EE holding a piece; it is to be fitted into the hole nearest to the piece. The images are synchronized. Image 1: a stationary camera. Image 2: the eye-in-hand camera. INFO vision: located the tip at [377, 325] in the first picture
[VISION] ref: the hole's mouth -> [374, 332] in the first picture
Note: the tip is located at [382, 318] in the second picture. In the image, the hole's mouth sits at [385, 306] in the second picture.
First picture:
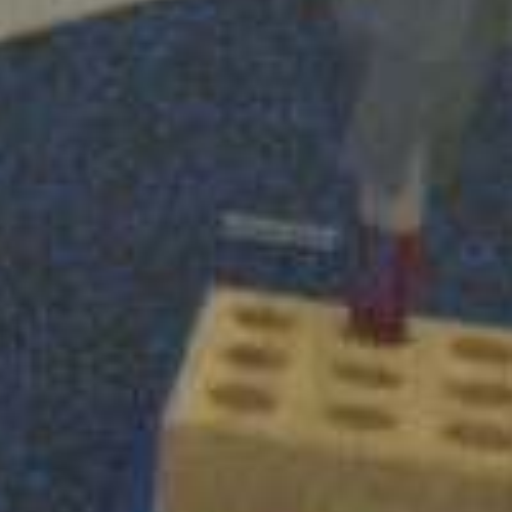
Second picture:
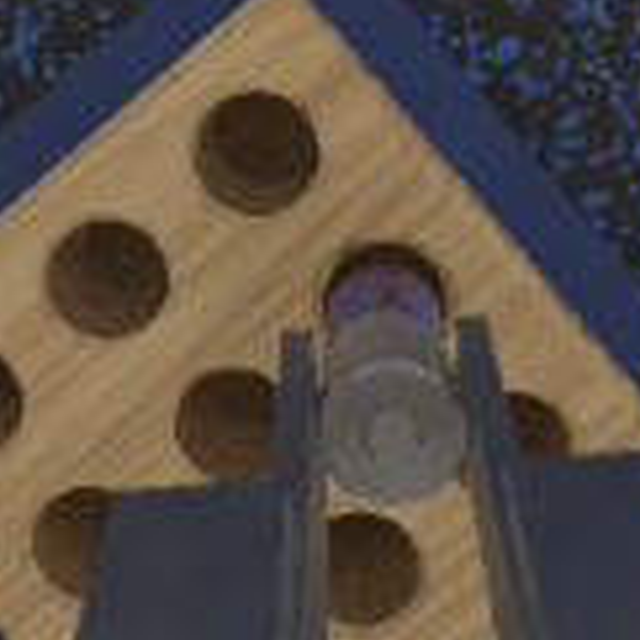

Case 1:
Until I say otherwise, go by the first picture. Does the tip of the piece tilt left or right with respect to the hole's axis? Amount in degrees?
0 degrees
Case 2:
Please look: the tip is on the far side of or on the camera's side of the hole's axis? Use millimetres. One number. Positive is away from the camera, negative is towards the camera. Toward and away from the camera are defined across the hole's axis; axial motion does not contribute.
-0.9
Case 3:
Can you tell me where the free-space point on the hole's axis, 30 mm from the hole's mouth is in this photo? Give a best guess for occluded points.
[389, 216]
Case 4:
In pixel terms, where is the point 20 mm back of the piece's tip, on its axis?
[386, 247]
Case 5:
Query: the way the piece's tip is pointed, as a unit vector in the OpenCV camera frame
[-0.03, 0.96, 0.29]
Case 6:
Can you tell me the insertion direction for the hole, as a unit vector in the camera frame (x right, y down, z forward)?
[-0.04, 0.95, 0.30]
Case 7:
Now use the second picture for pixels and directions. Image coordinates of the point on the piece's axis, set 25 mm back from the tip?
[387, 368]
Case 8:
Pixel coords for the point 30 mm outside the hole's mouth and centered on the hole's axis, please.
[390, 368]
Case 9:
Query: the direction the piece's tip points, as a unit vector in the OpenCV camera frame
[0.04, -0.13, 0.99]
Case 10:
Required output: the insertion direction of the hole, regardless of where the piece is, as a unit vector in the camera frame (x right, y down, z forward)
[0.04, -0.14, 0.99]
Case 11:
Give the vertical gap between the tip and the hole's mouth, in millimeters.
2.4 mm
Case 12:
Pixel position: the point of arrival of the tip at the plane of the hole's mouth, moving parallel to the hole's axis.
[382, 313]
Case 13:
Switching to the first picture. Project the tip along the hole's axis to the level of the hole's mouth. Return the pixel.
[376, 334]
